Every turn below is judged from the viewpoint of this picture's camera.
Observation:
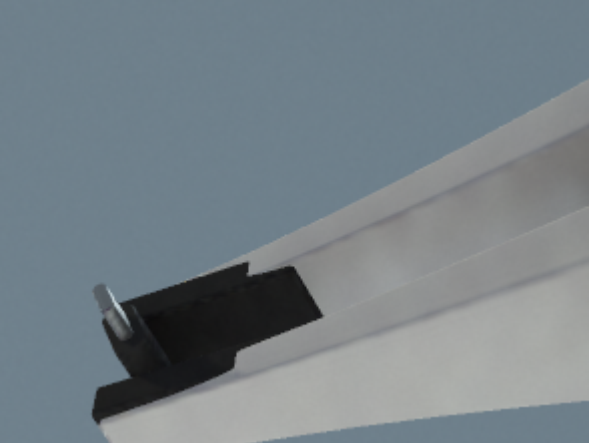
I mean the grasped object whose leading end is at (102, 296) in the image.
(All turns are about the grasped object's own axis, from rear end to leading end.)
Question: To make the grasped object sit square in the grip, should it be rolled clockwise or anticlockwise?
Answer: clockwise

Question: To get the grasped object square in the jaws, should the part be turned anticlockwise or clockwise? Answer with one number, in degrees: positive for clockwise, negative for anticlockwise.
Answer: 23
